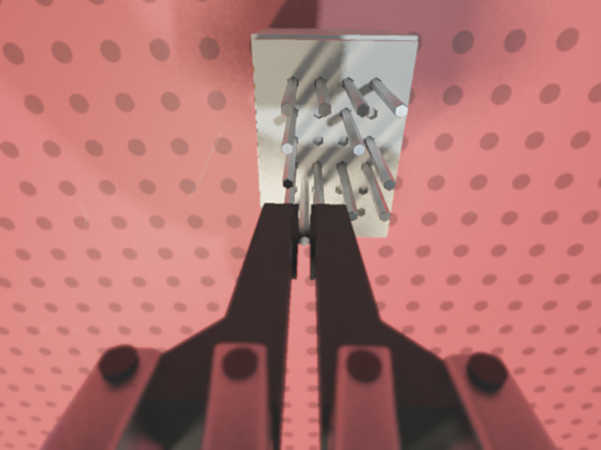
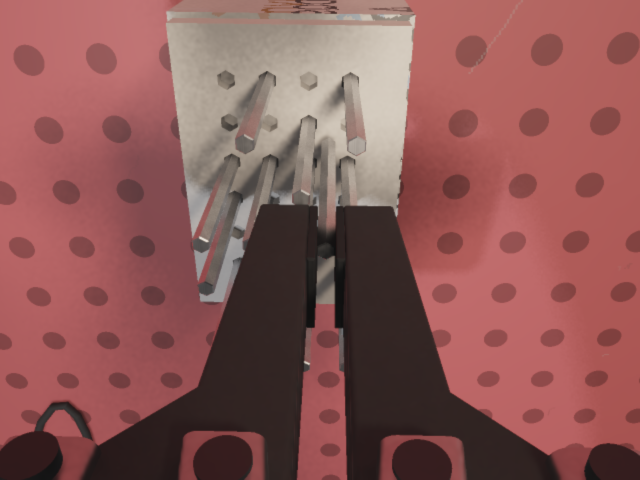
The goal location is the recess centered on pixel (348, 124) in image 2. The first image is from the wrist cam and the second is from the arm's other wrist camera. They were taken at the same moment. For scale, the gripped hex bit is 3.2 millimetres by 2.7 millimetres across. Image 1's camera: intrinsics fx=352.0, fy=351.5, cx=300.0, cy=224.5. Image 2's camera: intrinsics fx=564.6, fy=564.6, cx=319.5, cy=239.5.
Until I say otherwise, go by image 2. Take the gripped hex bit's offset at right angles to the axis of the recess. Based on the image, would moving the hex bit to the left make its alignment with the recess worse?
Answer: Yes
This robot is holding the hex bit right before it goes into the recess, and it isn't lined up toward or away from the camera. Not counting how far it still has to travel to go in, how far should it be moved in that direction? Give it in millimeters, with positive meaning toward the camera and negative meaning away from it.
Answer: +3 mm
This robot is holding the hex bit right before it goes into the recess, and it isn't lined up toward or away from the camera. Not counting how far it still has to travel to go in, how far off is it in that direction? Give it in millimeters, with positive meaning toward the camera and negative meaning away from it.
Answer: -3 mm
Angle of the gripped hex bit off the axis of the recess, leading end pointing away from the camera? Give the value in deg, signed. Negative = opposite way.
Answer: -3
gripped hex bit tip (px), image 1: (304, 184)
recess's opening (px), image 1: (293, 189)
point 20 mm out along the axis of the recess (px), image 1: (290, 217)
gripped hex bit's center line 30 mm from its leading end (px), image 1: (304, 226)
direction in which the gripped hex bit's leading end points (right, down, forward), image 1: [0.01, -0.47, 0.88]
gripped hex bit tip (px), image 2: (328, 144)
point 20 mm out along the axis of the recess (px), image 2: (351, 163)
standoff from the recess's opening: 3 mm
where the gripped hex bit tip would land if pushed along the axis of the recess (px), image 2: (328, 139)
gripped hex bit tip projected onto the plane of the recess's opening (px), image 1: (304, 180)
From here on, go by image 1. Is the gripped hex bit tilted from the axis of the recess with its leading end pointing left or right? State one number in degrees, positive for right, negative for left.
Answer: 0
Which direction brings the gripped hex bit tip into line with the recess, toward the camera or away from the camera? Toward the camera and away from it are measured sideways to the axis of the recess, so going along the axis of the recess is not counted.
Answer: away
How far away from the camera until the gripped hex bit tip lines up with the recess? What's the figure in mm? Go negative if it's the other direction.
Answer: +3
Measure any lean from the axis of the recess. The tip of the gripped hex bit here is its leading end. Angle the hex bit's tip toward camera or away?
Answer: toward
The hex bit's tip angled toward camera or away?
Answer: away
